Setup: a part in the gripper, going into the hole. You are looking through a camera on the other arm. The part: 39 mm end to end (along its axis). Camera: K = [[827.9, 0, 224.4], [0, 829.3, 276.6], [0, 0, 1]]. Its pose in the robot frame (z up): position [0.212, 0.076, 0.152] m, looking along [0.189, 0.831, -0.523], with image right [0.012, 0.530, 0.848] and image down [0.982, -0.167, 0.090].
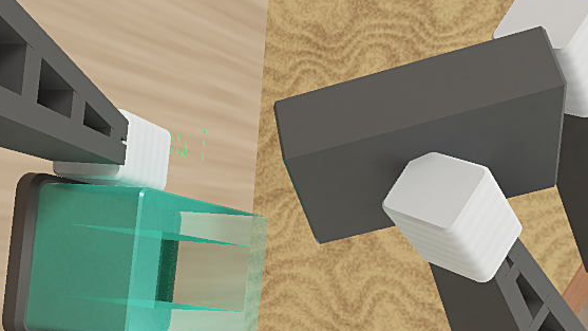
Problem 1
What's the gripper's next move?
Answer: Tilt the part's rear end 18.0 degrees toward the bottom of the picture and 20.5 degrees to the near side, pivoting on its tip. Roll it 21.8 degrees counterclockwise, as seen from its rear end. Shift the part 16.5 mm toward the bottom of the picture and 5.2 mm to the near side. Then slide it straight in.
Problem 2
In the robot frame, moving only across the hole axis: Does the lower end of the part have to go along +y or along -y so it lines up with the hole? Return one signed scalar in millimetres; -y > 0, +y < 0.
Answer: 7.6
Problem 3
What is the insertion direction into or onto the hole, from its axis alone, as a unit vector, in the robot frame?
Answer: [0.00, 0.00, -1.00]
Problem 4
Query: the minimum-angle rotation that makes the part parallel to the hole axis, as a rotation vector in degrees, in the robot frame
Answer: [22, 15, 0]
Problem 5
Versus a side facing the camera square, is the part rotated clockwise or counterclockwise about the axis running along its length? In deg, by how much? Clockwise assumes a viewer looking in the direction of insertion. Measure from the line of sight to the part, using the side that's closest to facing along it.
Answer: clockwise, 34.7 degrees
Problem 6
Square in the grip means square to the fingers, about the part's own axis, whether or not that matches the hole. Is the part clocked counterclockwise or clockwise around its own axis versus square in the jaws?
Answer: clockwise
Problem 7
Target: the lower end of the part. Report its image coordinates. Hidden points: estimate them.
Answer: (295, 178)
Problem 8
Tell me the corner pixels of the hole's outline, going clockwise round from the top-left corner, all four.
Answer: (162, 231), (250, 246), (243, 312), (153, 308)
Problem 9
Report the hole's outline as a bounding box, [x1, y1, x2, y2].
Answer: [153, 231, 250, 312]
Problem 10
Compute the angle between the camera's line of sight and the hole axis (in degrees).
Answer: 57.2 degrees
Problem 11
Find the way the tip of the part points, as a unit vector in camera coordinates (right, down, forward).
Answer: [-0.95, 0.23, 0.20]
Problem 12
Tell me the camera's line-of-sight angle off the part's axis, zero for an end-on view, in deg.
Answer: 84.7 degrees
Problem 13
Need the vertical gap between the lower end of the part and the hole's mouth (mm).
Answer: 12.4 mm
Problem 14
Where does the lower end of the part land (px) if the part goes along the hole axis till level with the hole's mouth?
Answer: (229, 176)
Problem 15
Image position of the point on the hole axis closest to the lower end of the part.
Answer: (272, 282)
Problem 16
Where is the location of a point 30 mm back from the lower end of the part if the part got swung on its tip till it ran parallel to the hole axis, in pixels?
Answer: (486, 184)
